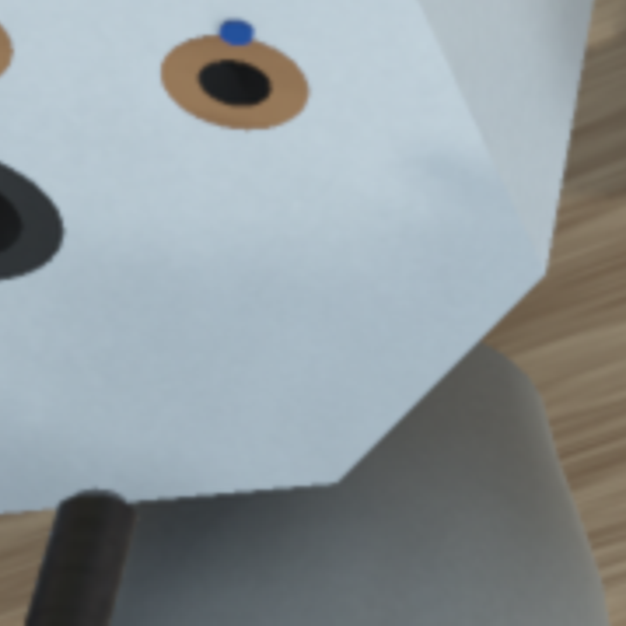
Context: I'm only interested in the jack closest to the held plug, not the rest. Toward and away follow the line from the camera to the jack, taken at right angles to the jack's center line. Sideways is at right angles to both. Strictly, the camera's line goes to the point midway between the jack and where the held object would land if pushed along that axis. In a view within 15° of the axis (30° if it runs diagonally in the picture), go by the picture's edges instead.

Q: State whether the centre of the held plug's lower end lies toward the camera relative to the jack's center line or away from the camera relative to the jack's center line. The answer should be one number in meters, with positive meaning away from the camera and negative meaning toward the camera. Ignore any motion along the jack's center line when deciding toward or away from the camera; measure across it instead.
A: -0.001
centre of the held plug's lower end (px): [100, 502]
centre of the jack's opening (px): [235, 83]
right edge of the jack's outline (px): [271, 92]
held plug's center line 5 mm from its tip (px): [74, 598]
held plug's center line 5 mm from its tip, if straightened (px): [69, 596]
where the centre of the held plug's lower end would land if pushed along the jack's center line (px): [239, 78]
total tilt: 3°
